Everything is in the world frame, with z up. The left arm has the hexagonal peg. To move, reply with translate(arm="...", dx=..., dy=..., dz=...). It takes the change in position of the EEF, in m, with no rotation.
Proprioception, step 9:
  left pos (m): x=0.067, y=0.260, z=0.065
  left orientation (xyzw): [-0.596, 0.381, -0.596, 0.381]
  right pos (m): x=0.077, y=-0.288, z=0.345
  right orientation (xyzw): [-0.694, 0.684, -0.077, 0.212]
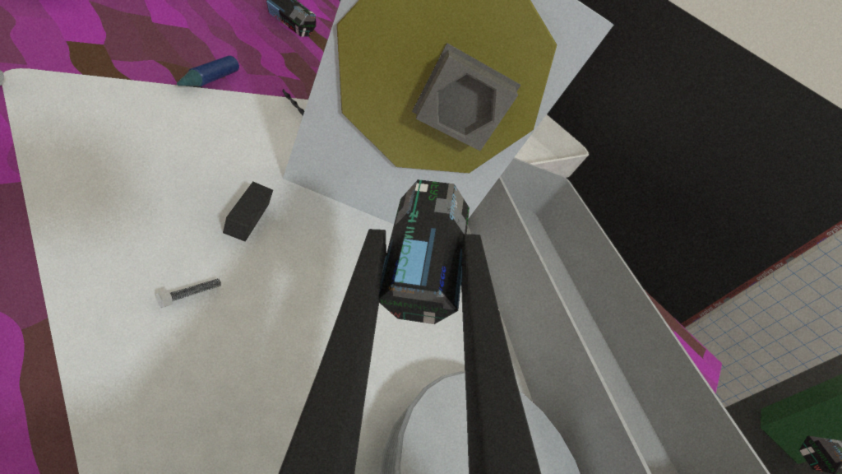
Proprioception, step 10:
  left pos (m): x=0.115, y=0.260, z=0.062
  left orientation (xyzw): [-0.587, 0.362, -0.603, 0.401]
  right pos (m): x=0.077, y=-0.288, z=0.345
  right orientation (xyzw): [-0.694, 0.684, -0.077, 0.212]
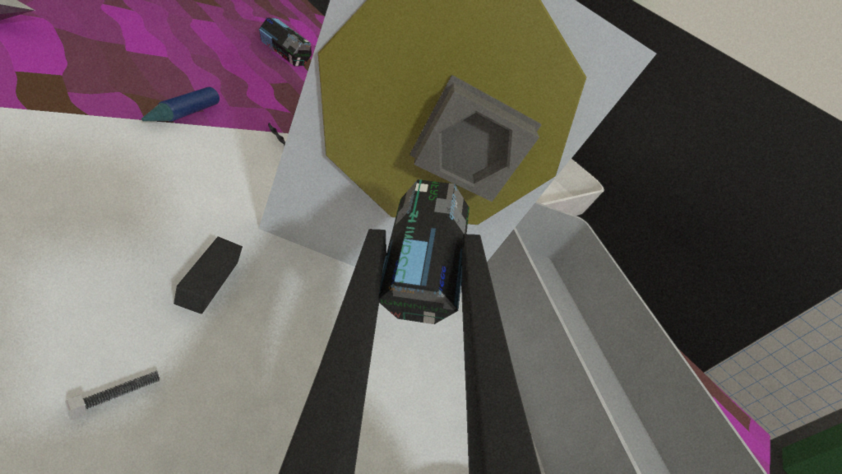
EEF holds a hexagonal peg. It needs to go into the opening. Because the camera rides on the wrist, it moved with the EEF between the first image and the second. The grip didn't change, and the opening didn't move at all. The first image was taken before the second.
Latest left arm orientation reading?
[-0.587, 0.362, -0.603, 0.401]

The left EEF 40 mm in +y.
translate(arm="left", dx=0.000, dy=0.040, dz=0.000)

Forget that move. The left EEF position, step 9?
x=0.067, y=0.260, z=0.065
